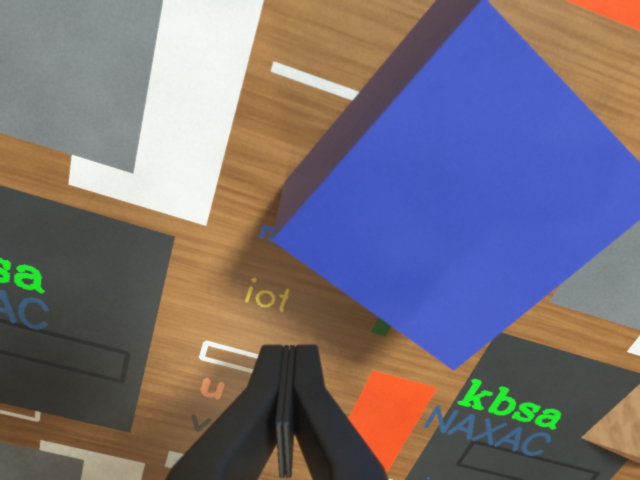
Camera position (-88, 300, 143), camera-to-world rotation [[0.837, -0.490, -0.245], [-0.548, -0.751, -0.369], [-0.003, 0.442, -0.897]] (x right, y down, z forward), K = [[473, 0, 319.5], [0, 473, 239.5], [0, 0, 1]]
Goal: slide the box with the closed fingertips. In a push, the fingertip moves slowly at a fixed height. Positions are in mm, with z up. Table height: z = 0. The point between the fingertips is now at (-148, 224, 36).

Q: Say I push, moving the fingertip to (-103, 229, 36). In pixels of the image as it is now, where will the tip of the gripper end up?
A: (417, 287)

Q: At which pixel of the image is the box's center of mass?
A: (445, 187)

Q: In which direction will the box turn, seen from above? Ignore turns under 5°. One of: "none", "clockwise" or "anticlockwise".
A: anticlockwise

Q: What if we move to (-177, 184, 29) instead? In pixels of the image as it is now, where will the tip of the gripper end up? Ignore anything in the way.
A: (289, 467)

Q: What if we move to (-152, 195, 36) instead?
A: (334, 435)

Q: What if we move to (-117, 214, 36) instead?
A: (399, 347)

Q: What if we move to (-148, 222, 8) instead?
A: (299, 320)

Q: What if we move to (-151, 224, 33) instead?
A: (282, 369)

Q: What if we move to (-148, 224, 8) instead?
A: (295, 314)
